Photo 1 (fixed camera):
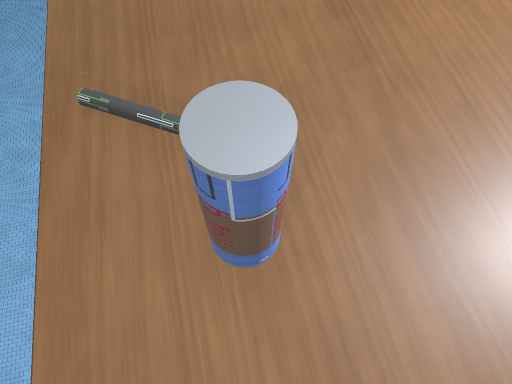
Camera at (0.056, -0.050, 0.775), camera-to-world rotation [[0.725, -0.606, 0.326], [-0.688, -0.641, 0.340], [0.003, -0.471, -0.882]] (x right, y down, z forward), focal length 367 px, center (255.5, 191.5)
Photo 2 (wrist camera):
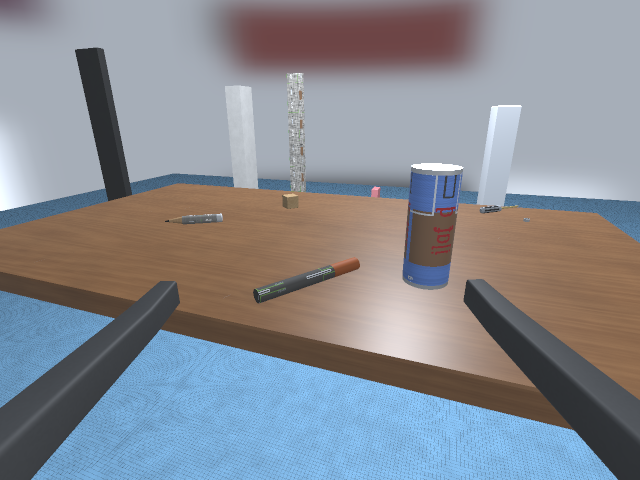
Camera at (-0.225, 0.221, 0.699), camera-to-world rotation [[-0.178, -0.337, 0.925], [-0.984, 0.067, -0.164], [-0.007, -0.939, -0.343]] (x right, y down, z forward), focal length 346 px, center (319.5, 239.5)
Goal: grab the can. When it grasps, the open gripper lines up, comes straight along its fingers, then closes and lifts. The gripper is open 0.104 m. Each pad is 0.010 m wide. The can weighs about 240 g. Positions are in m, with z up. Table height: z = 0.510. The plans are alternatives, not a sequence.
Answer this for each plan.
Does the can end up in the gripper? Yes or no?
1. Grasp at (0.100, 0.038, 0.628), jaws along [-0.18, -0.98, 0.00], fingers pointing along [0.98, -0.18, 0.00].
No
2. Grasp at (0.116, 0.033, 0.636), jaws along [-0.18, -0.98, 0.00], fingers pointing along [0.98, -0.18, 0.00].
Yes
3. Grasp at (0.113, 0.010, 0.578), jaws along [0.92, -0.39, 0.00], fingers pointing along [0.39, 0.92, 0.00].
No
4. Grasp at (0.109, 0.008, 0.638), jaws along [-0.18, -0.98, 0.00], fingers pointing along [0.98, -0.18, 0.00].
No
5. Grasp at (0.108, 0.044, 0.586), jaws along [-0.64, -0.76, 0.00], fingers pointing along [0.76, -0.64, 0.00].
No
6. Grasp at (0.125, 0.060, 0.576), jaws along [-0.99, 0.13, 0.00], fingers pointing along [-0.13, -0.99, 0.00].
No
